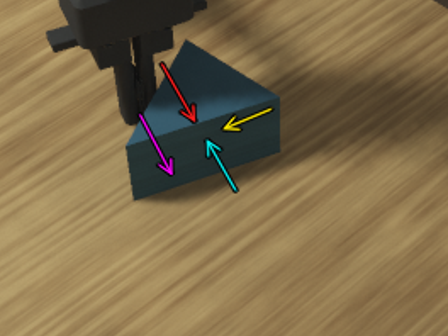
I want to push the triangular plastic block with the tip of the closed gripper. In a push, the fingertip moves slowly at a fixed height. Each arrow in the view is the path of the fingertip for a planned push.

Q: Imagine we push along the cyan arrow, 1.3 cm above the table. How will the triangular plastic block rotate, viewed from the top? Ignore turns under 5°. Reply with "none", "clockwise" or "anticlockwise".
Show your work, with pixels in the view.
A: The push goes from (235, 190) to (207, 141).
In the view, it goes mostly up.
The center of mass is at (200, 120). Projected to the push's height, it's at (200, 131).
The push's line passes through the center of mass.
Pushing up, through the center of mass, slides it with almost no turn.
Answer: none
